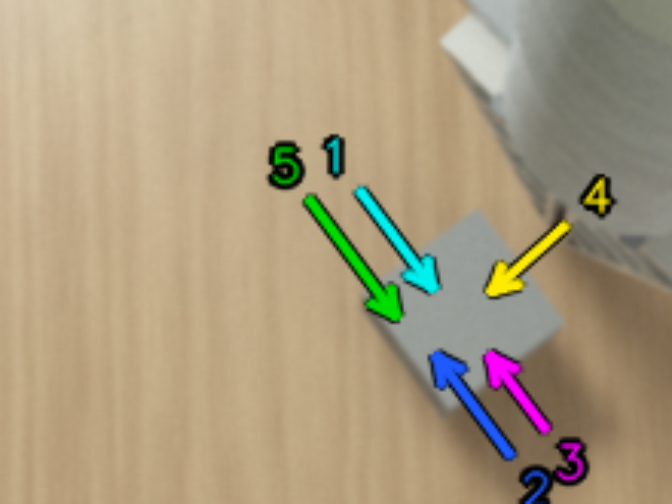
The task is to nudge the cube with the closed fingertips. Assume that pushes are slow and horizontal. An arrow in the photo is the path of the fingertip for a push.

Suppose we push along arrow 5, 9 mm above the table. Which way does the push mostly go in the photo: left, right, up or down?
down

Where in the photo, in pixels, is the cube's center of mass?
(460, 316)

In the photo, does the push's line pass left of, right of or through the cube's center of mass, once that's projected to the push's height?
Left of it

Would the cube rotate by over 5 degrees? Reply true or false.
true
